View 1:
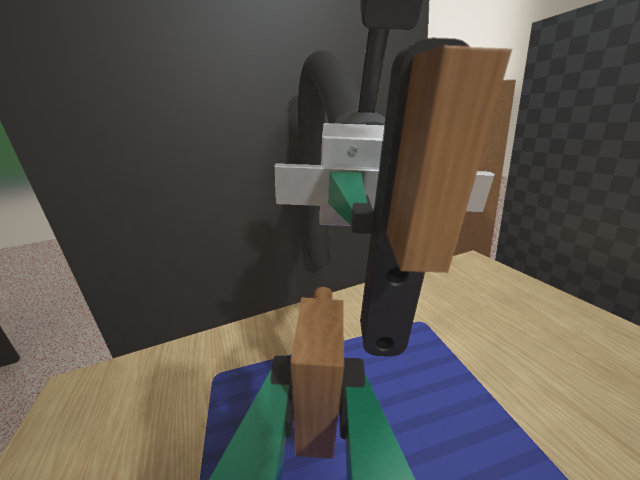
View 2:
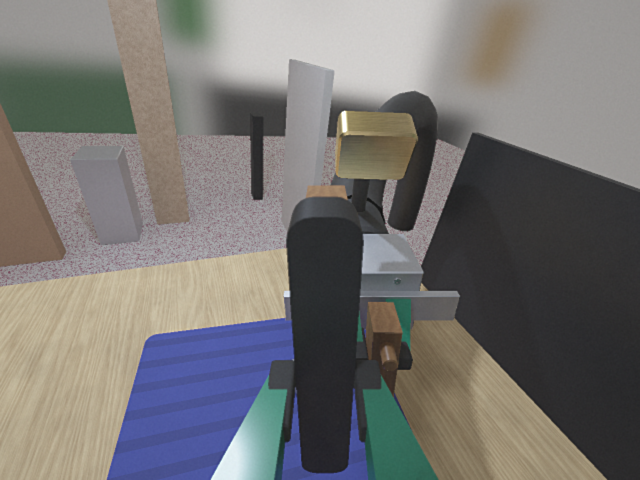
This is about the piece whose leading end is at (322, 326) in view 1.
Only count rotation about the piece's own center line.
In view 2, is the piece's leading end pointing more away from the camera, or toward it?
toward
